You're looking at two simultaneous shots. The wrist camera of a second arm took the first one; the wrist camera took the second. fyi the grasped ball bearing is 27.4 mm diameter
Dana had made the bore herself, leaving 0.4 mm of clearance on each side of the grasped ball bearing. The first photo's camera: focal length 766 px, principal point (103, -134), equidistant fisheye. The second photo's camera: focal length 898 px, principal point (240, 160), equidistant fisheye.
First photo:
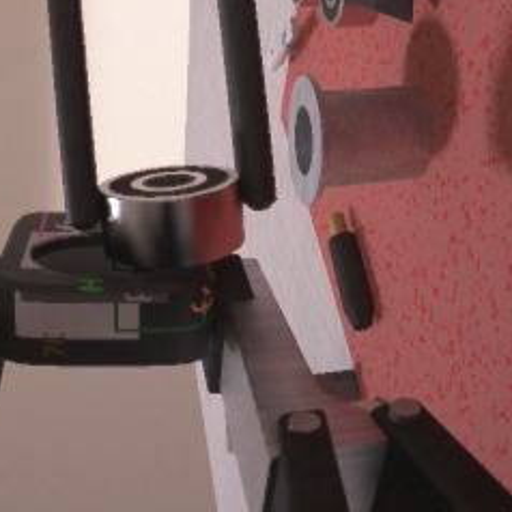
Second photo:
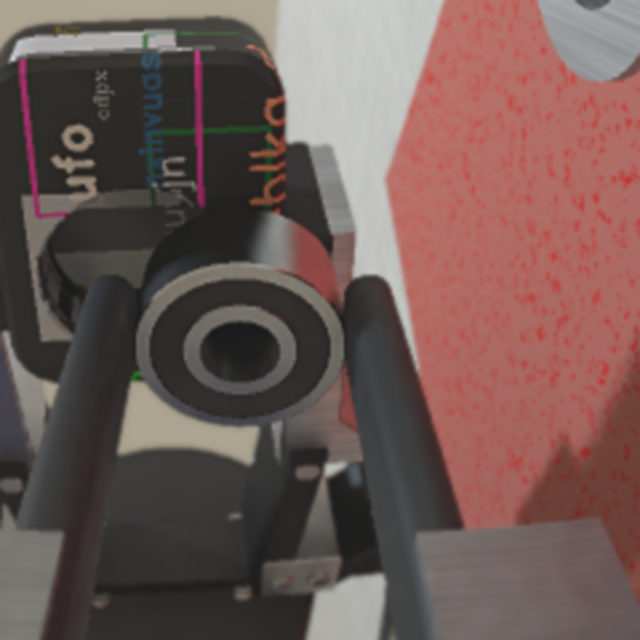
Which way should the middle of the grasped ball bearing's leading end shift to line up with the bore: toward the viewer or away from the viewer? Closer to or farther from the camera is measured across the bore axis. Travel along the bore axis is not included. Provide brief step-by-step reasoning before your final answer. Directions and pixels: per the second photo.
The second photo: leading end at (240, 293), bore at (139, 279)
The first photo: leading end at (174, 243), bore at (102, 252)
Let g be the gap along the axis, d the offset away from the second photo's camera, and s the offset to the right in the second photo
s ≈ 13.8 mm
In the second photo it looks 1.8 mm out along the axis: 0.55 g + 0.83 d - 0.08 s = 1.8
In the first photo it looks 1.5 mm out along the axis: 0.95 g - 0.31 d + 0.01 s = 1.5
Solving: g = 2.1 mm, d = 2.1 mm
Answer: toward

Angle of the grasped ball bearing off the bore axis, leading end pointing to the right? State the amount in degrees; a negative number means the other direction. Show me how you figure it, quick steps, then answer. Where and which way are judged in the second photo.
Leading end at (240, 293)
10 mm back along its center line: (240, 337)
If it were straight, that would be at (247, 336)
The difference has a component of 7.1 px to the left
At about 7.65 px/mm, that's 7.1 / 7.65 = 0.9 mm
Its rear end leans asin(0.9 / 10) = 5° that way, so its leading end points to the right
Answer: 5

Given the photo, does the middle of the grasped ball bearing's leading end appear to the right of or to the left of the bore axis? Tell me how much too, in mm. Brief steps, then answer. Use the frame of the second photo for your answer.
Leading end at (240, 293), bore at (139, 279)
Gap along the axis ≈ 2.1 mm
Pushed straight in, it lands at (238, 284)
Its miss has a component of 98.0 px to the right
Scale that way ≈ 7.09 px/mm
Offset = 98.0 / 7.09 = 13.8 mm
Answer: right, 13.8 mm
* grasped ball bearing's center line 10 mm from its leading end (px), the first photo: (170, 196)
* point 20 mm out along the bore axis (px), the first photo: (102, 155)
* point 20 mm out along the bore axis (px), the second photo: (139, 369)
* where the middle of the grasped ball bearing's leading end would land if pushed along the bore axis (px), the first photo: (174, 253)

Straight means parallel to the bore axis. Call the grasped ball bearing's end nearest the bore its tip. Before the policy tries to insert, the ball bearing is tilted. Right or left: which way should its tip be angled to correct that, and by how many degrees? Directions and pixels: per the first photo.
Left, 5 degrees

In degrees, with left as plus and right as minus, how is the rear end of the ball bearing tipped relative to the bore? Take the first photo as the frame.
+5°
